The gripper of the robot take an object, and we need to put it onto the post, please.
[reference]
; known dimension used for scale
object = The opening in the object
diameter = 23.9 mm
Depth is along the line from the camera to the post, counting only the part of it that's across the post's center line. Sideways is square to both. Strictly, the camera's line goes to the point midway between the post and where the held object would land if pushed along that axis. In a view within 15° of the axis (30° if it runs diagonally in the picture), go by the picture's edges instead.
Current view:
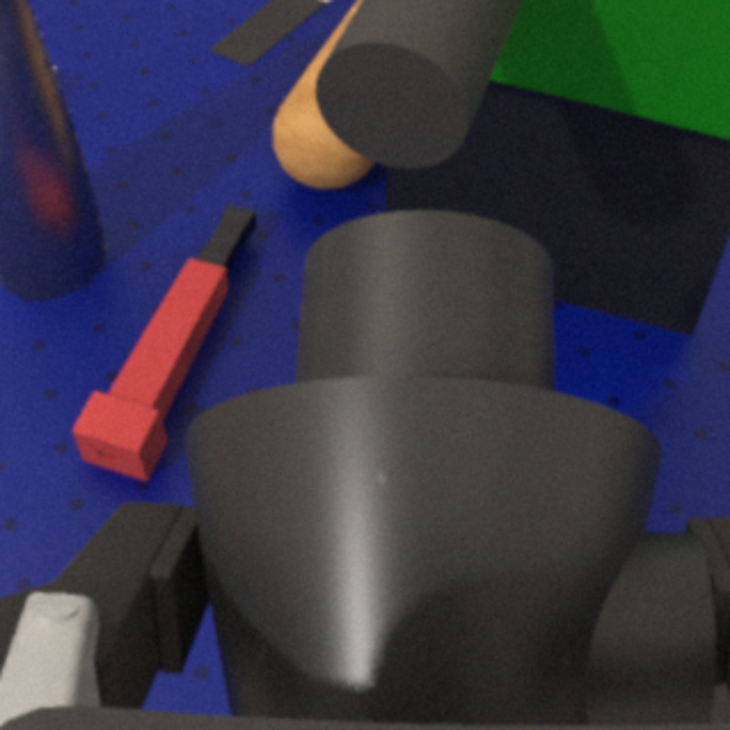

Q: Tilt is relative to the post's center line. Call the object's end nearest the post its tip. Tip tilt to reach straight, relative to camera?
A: 11° away from the camera.

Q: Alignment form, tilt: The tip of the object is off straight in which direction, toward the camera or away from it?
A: The tip is off straight by 11° toward the camera.

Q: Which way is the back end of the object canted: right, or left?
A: It's canted right.

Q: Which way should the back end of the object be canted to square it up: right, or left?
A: It should be canted left.

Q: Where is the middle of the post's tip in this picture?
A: (390,107)

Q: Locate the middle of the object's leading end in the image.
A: (429,269)

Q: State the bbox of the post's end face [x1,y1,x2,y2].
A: [315, 42, 468, 168]

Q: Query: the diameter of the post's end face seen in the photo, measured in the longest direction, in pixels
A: 159 px

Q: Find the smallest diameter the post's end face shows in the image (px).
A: 116 px

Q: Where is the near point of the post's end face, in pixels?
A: (413,51)

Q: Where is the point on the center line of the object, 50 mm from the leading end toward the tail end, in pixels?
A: (416,689)

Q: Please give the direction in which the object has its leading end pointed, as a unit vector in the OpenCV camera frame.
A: [0.01, -0.93, 0.36]

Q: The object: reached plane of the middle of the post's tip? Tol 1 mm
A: No

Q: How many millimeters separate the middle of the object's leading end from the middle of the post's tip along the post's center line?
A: 27.4 mm

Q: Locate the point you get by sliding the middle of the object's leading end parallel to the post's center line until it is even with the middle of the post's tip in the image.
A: (485,128)

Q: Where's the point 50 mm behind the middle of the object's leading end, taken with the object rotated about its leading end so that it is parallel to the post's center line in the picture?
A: (287,638)
